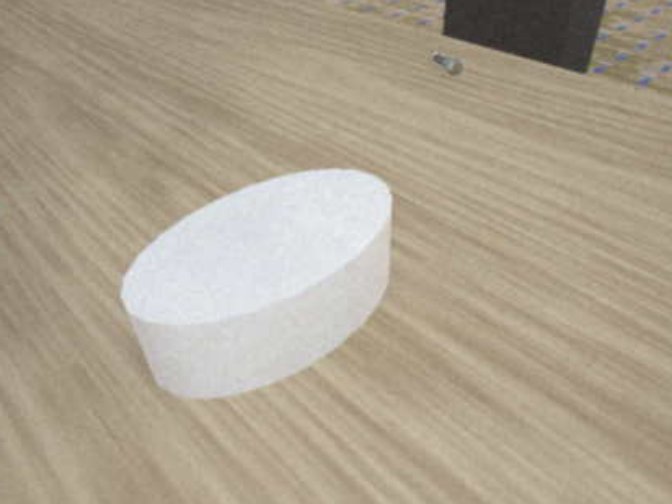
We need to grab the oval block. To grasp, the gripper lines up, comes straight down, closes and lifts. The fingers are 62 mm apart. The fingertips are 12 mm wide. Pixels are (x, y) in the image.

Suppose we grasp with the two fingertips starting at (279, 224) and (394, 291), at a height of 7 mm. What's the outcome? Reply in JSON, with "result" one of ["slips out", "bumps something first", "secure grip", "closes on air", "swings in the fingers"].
{"result": "secure grip"}
